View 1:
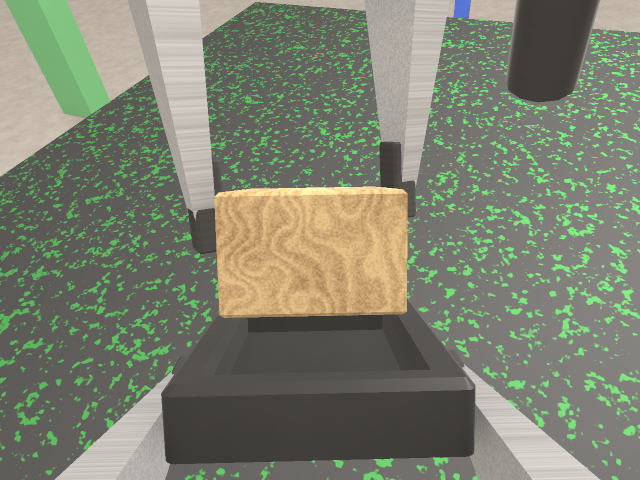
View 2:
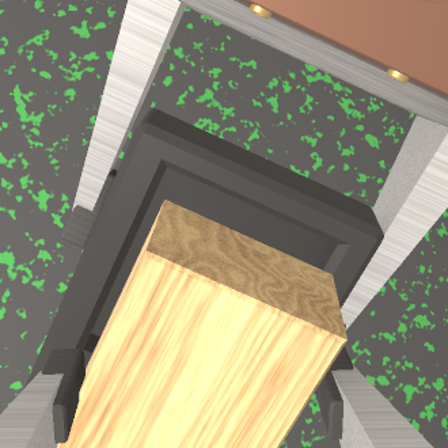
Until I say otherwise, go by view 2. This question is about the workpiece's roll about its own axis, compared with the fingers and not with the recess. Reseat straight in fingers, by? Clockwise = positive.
-25°
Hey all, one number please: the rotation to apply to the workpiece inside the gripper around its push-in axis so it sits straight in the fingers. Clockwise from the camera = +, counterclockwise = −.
-25°
